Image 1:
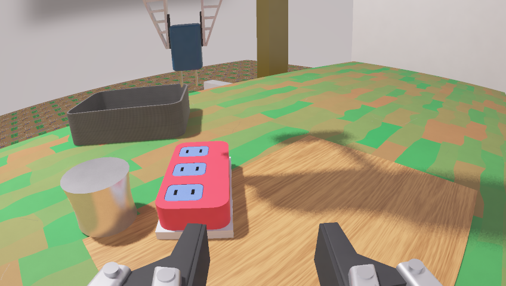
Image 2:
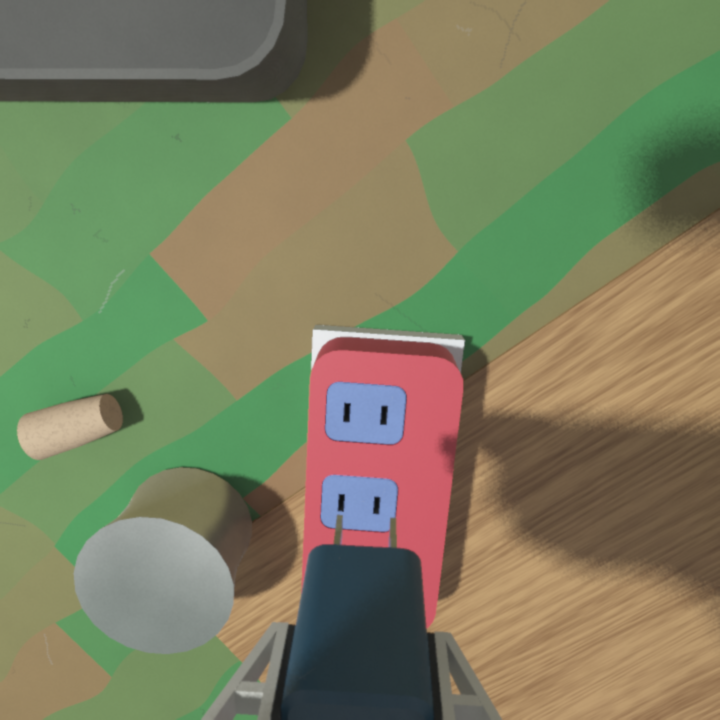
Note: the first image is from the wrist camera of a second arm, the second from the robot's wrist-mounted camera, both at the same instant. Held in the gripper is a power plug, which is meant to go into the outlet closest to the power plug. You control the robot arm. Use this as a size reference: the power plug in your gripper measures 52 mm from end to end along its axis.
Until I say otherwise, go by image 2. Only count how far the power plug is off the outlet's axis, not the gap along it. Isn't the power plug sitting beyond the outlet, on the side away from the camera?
Yes

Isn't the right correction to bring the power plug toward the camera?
Yes

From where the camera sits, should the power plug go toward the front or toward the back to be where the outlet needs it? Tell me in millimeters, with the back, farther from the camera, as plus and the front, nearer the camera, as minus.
-4 mm

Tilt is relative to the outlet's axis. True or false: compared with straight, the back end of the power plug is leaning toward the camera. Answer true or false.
false

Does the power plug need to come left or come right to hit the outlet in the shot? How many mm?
Left, 2 mm
